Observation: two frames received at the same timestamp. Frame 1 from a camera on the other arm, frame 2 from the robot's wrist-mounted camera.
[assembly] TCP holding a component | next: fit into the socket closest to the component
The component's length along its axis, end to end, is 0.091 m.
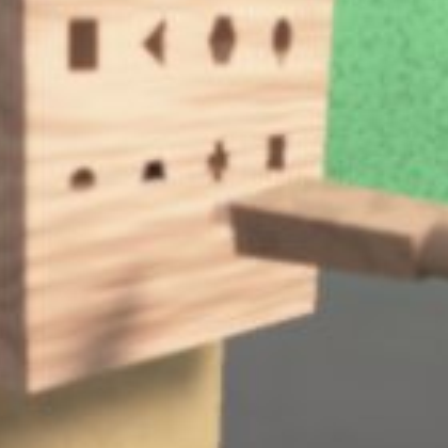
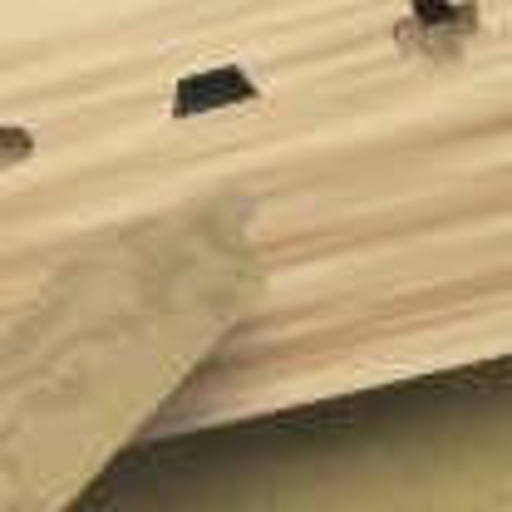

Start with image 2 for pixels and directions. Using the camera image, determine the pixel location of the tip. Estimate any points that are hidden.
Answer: [221, 203]

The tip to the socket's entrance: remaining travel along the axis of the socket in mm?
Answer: 10.6 mm

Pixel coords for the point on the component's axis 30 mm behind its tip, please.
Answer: [24, 436]

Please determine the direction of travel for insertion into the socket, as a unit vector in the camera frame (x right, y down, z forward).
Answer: [0.15, -0.52, 0.84]

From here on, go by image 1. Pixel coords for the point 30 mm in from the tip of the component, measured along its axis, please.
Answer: [394, 237]

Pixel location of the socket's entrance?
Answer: [154, 170]

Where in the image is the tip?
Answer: [225, 208]

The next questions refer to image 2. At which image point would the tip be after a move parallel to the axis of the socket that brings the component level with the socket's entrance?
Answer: [225, 140]

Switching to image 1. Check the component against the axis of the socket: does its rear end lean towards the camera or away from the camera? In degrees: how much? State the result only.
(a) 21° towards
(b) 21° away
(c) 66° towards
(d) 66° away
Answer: a

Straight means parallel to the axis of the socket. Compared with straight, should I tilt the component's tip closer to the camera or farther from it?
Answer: Closer to the camera.

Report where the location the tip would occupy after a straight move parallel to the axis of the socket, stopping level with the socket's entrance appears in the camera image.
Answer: [153, 200]

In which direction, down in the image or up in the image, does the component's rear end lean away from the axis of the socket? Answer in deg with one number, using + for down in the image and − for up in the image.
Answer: 2

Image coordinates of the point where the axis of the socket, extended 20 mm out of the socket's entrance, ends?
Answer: [294, 183]

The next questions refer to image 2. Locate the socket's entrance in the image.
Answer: [211, 90]

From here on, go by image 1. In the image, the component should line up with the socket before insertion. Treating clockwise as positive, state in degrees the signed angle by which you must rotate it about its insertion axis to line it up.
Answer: +12°

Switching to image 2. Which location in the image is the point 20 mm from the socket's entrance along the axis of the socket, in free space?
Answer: [203, 208]

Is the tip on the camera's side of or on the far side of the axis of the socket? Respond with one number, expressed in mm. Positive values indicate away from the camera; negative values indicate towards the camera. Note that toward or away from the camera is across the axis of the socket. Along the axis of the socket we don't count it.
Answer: 3.4

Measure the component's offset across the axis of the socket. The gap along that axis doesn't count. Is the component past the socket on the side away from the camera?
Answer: Yes

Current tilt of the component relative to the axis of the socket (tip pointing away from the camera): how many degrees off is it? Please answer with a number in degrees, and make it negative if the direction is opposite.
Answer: -6

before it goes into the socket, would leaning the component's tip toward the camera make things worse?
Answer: yes
